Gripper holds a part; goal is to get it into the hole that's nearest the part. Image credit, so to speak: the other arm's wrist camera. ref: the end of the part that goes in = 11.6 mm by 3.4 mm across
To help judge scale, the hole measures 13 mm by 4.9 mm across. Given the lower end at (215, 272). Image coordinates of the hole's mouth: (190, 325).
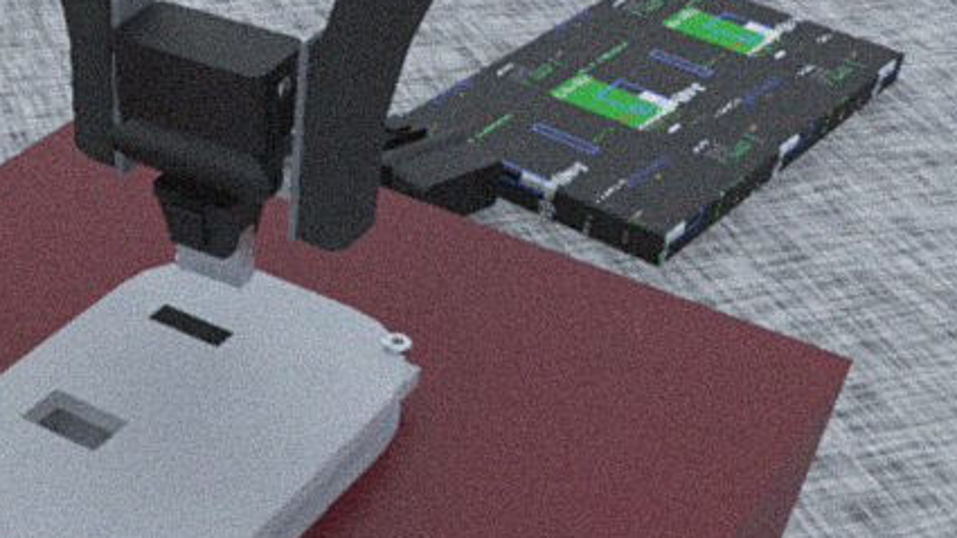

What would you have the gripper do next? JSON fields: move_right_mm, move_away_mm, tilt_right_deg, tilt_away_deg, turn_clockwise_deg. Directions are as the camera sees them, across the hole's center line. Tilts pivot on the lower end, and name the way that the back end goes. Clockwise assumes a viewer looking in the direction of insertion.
{"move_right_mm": -3.5, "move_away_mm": -2.8, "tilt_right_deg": 4, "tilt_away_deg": 2, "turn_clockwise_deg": 0}
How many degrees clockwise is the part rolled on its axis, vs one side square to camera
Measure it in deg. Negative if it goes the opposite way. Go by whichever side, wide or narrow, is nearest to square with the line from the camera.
36
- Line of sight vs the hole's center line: 55°
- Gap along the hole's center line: 7.8 mm
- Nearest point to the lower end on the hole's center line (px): (192, 281)
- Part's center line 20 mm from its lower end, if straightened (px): (221, 151)
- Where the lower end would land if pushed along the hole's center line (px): (213, 316)
